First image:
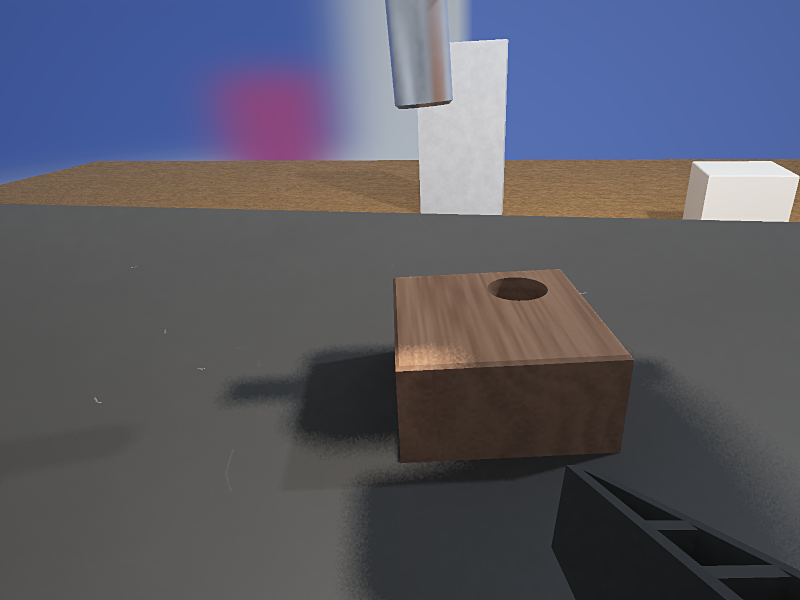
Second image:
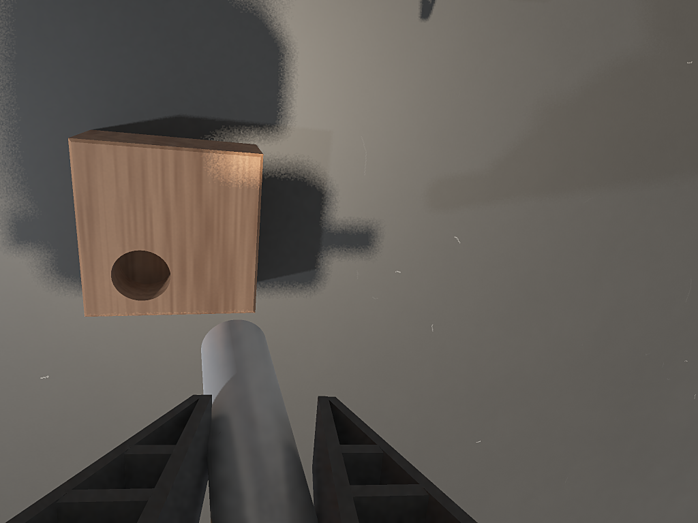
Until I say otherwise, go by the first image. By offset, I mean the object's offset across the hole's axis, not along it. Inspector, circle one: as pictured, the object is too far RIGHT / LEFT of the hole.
Left
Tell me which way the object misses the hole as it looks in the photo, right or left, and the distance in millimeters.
Left, 23.3 millimeters
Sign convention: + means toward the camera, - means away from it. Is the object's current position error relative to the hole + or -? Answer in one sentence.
The error is +.
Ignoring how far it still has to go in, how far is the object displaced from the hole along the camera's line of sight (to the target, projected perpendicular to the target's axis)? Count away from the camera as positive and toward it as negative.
-8.0 mm
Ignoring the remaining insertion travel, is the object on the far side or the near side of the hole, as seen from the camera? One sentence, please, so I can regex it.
It is on the near side.
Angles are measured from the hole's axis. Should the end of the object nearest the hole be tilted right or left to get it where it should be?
left
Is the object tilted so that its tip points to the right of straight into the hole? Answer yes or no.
yes
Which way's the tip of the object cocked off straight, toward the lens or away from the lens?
Toward
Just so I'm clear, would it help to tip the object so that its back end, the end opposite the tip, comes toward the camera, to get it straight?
Yes
